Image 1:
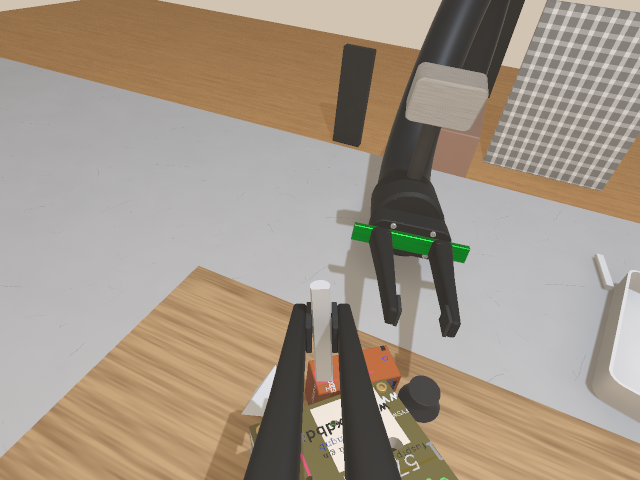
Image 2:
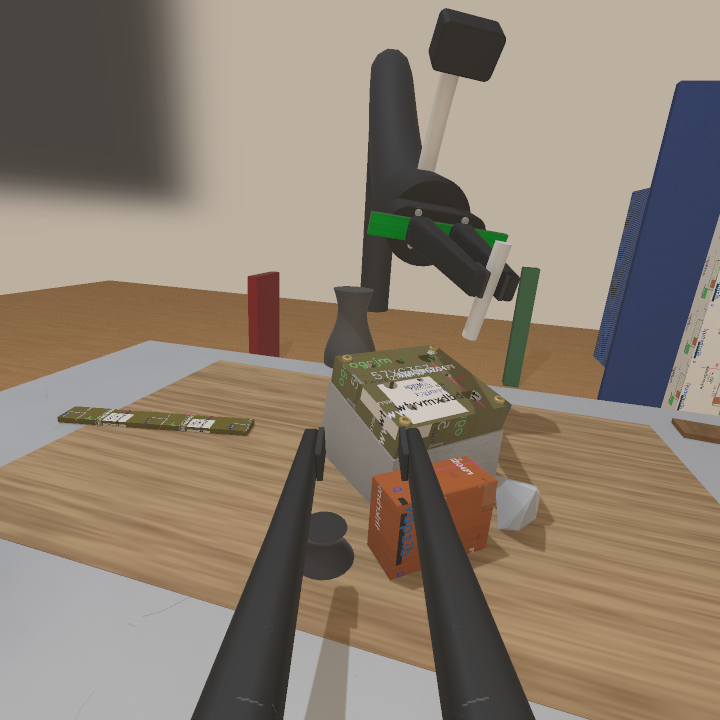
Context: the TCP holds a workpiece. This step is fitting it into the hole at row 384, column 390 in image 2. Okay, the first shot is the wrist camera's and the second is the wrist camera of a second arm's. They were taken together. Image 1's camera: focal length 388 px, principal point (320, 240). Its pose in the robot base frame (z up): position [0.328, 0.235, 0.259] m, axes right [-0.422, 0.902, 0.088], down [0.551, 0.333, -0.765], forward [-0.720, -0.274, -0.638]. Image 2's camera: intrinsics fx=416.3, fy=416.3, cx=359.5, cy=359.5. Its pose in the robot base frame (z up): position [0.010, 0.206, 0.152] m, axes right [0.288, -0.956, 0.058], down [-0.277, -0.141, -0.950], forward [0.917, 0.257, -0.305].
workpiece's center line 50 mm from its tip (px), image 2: (503, 244)
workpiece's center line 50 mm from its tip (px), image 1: (320, 287)
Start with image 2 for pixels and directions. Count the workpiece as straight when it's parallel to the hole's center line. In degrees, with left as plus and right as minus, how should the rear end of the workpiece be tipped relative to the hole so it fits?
+2°
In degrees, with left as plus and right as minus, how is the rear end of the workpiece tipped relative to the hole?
-2°
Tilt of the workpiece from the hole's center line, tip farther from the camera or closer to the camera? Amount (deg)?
closer, 2°
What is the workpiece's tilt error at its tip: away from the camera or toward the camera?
The tip is off by 2° toward the camera.
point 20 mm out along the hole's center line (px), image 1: (397, 417)
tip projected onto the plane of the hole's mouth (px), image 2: (449, 396)
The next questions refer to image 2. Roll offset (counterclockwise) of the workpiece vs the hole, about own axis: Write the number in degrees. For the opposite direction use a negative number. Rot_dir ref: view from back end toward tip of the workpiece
-23
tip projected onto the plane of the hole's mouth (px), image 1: (323, 432)
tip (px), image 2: (469, 337)
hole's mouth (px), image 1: (394, 445)
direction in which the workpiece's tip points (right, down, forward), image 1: [0.04, 0.88, 0.48]
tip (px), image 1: (324, 377)
